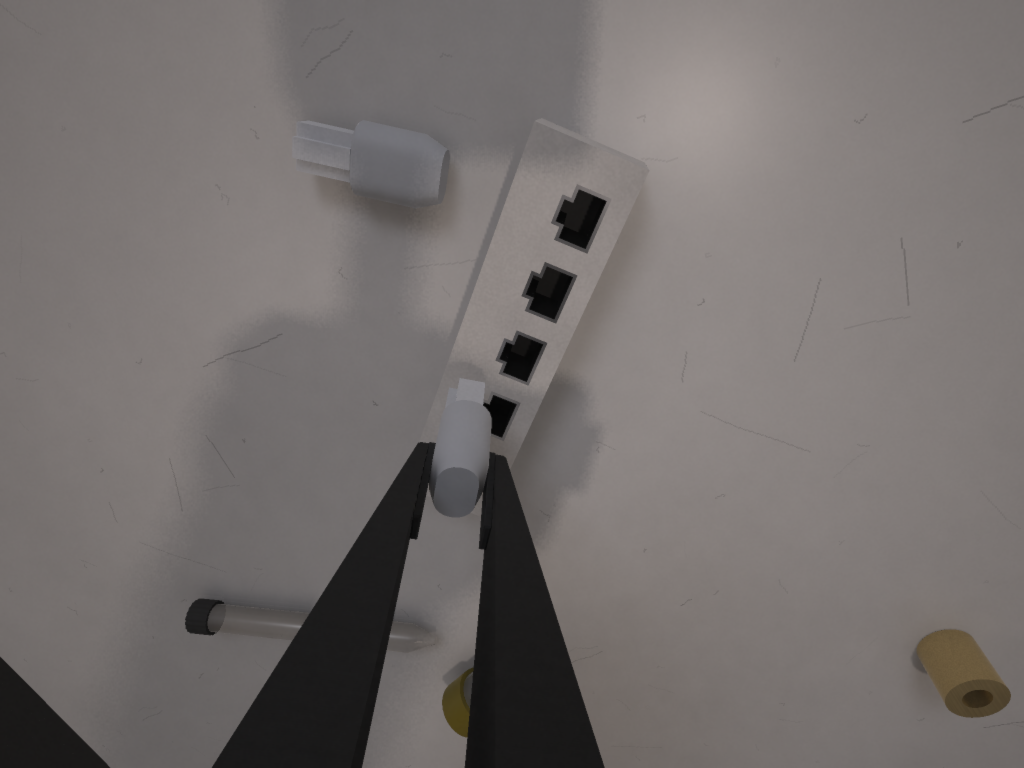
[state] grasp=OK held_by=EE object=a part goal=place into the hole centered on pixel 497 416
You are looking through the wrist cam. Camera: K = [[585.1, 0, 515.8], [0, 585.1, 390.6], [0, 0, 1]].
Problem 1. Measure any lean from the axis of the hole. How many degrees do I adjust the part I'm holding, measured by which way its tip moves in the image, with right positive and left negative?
7.8°
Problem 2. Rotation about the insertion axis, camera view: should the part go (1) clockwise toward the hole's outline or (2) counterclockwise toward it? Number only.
1
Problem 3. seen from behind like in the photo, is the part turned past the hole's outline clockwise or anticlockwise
anticlockwise
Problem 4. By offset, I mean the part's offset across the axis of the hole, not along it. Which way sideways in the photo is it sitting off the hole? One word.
left
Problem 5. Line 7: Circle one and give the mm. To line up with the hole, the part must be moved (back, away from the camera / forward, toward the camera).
Back, away from the camera, 8.0 mm
